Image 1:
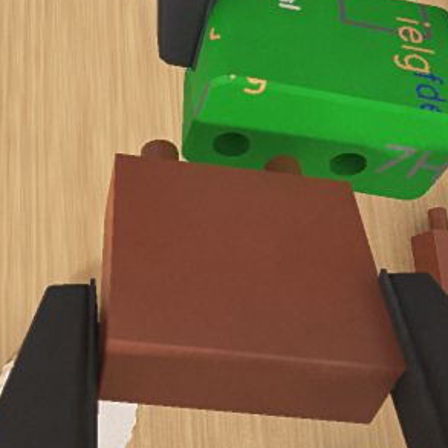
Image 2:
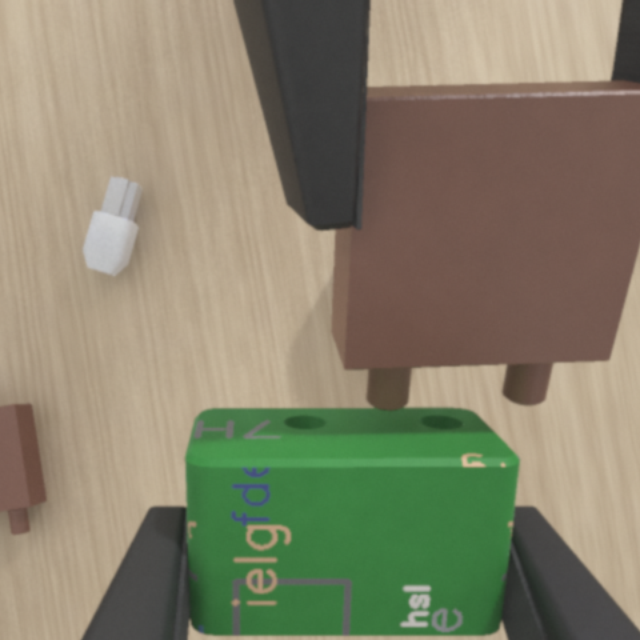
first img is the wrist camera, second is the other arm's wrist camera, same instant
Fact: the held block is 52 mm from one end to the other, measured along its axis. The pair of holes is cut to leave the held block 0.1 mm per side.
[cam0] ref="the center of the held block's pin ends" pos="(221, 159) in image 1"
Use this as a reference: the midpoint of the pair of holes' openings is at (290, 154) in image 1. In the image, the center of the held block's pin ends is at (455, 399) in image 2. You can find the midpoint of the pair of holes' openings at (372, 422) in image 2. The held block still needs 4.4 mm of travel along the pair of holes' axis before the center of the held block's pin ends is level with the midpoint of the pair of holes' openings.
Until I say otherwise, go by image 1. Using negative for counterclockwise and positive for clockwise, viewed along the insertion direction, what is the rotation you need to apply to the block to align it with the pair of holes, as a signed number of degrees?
+2°
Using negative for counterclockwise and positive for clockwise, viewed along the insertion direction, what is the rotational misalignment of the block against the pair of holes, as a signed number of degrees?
-2°
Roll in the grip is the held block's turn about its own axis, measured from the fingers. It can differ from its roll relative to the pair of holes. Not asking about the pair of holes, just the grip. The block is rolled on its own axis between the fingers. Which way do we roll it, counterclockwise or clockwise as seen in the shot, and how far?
Counterclockwise, 10°
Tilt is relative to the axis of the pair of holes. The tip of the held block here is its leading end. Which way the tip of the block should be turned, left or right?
It should be turned to the right.
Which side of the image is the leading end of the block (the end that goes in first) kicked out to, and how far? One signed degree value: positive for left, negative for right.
5°
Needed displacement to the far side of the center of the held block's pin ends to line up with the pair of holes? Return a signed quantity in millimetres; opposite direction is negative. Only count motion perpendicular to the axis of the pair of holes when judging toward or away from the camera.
4.9
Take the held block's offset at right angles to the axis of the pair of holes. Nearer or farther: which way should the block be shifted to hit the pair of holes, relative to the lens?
Farther
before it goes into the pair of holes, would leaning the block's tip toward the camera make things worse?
no
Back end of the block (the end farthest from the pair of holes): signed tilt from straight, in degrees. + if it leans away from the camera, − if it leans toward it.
-12°
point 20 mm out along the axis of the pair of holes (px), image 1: (296, 238)
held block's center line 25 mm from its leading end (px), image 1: (231, 252)
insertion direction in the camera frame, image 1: [0.06, -0.79, 0.60]
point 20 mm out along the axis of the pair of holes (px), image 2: (378, 314)
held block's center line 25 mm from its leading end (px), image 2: (474, 267)
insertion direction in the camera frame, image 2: [0.00, 0.96, 0.29]
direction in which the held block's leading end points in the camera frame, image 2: [0.02, 0.87, 0.49]
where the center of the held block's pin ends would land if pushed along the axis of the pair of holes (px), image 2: (453, 422)
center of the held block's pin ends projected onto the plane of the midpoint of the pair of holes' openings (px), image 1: (220, 142)
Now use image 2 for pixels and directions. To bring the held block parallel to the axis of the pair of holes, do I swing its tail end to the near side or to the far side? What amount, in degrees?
12 degrees to the far side
